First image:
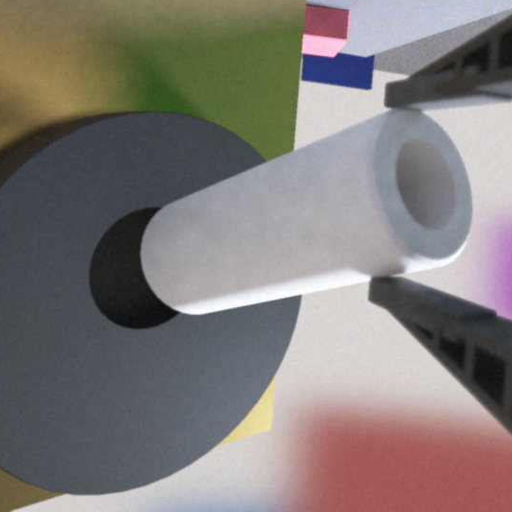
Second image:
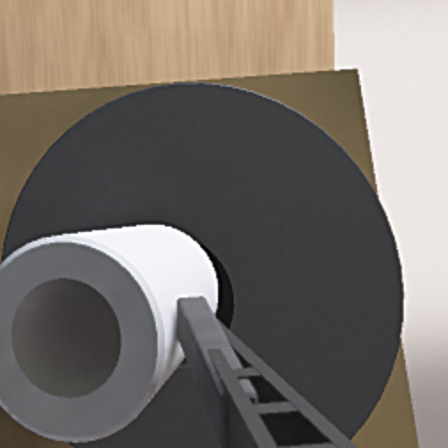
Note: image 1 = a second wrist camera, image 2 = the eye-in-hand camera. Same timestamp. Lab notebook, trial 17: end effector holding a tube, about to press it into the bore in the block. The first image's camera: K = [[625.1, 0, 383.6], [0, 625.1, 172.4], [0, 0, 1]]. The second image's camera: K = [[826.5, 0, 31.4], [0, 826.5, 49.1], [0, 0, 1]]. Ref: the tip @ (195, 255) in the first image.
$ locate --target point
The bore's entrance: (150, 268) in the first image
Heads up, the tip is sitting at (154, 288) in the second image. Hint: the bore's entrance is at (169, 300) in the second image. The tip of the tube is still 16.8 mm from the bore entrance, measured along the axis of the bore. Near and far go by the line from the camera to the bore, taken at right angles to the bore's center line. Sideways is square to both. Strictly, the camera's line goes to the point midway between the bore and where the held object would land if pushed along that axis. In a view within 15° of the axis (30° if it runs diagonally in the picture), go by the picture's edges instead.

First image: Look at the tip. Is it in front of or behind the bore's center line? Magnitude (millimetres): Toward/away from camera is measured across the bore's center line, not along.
2.7 mm behind
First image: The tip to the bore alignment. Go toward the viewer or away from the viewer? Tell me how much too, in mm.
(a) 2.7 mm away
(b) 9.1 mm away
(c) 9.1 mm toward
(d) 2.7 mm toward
d
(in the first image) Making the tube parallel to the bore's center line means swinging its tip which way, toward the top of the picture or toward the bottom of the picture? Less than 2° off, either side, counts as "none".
up
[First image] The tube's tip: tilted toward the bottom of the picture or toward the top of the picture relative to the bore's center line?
down
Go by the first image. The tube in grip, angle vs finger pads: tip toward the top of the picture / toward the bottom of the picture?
down
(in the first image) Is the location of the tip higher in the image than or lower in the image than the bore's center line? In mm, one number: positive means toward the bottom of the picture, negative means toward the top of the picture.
-7.4
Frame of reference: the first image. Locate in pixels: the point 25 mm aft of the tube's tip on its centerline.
(245, 239)
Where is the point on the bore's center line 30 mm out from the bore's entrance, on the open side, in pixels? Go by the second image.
(187, 310)
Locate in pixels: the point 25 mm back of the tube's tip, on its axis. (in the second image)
(136, 298)
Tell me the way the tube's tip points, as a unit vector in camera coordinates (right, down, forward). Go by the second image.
[0.31, 0.18, 0.93]
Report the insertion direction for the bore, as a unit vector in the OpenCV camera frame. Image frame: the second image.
[0.01, 0.21, 0.98]
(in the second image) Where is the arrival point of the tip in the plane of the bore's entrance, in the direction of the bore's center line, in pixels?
(146, 284)
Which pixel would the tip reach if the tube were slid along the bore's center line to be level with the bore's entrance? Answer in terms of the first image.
(166, 247)
